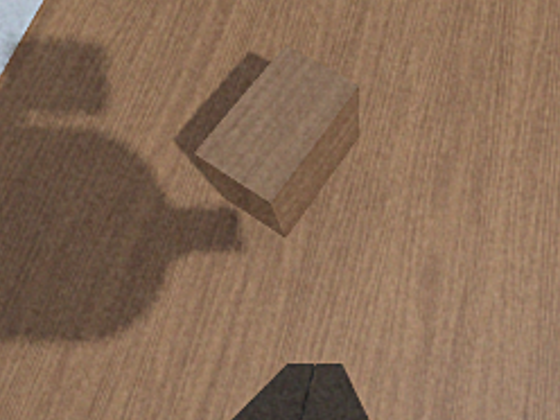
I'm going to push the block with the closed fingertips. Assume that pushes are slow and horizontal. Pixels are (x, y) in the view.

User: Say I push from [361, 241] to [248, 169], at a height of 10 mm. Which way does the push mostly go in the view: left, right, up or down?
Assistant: left

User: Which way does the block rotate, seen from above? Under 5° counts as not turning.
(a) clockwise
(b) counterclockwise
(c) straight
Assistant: a
